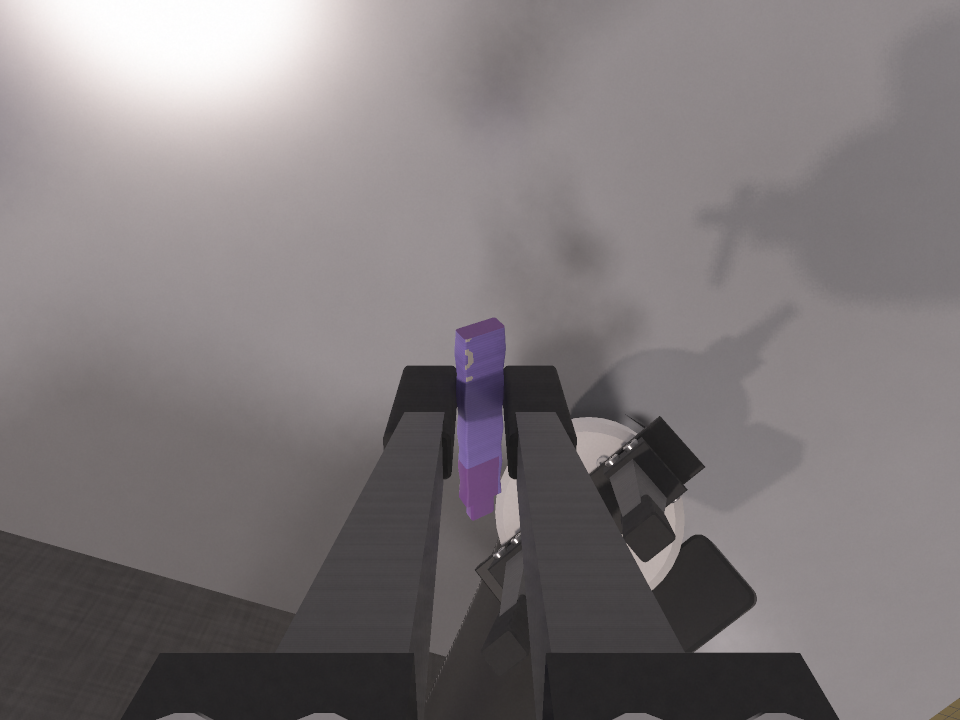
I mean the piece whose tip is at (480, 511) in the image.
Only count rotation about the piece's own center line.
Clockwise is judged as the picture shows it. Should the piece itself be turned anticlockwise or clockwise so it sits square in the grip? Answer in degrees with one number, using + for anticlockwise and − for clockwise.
-30
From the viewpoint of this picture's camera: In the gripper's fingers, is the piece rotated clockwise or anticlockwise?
Anticlockwise
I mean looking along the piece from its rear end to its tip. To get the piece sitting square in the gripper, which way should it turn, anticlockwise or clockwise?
Clockwise
